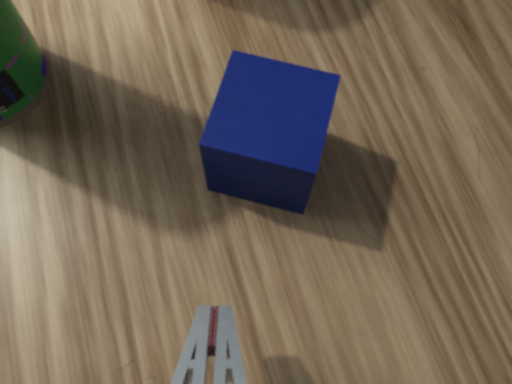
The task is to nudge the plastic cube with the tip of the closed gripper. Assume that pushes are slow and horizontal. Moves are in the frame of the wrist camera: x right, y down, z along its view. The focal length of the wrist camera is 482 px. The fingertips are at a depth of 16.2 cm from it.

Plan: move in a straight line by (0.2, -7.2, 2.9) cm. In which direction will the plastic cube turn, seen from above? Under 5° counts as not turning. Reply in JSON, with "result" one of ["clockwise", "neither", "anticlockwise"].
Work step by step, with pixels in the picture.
The push goes from (215, 311) to (225, 111).
In the picture, it goes mostly up.
The center of mass is at (269, 136). Projected to the push's height, it's at (270, 123).
The push's line passes left of the center of mass.
Pushing up, left of the center of mass, turns it clockwise.
Answer: {"result": "clockwise"}

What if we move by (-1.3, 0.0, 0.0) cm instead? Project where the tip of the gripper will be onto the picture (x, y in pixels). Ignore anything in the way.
(175, 311)

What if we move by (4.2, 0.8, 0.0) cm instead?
(340, 334)

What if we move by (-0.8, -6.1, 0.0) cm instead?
(190, 129)
